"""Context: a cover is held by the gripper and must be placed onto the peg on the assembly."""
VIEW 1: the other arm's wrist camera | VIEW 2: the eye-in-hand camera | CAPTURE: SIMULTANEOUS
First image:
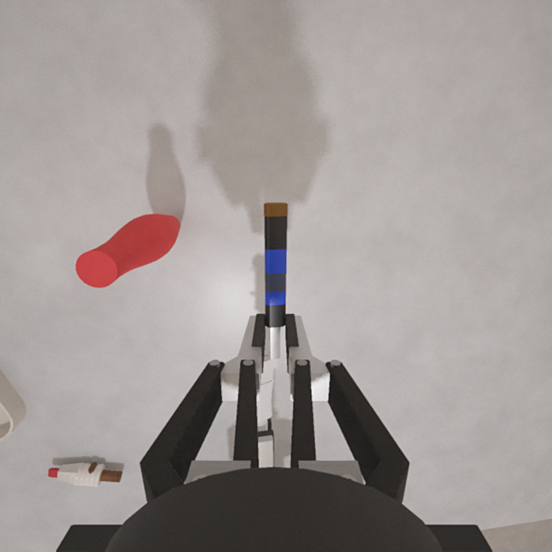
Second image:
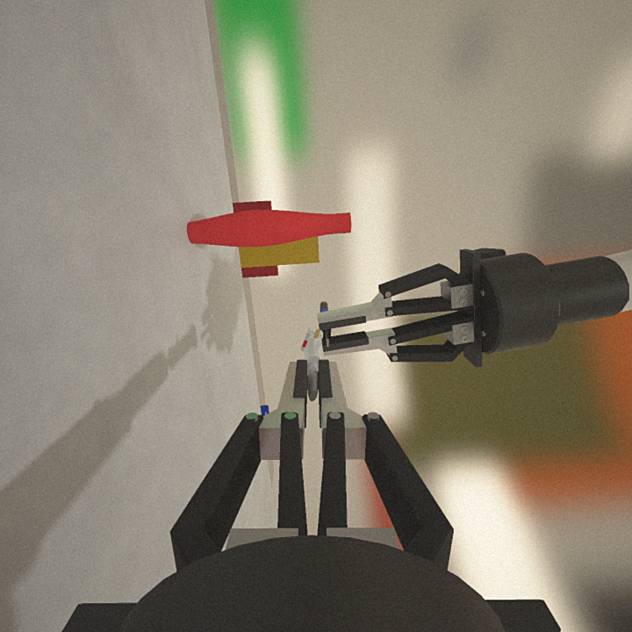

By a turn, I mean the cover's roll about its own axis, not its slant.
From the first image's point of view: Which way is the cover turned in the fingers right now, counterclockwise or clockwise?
Counterclockwise
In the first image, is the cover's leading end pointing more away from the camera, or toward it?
Toward
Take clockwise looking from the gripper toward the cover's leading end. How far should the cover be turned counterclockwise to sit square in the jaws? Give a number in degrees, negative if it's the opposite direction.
22
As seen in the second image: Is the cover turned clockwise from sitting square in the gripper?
Yes
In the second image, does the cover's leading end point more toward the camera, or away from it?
Away
